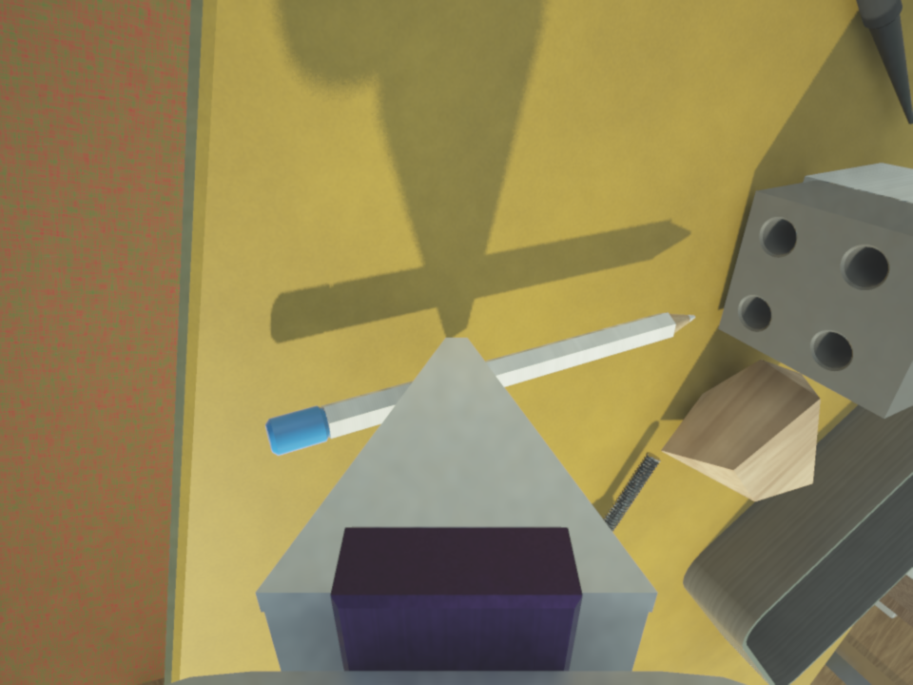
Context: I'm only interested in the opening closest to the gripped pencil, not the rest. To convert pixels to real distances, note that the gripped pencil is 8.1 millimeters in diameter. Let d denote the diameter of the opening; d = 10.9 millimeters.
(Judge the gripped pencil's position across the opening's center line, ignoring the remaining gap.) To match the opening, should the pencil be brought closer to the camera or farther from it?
Farther
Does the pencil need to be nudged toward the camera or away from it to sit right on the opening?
Away from it
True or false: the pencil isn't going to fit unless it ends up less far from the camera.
False
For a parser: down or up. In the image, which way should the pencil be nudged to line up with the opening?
down
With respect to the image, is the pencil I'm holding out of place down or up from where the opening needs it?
up
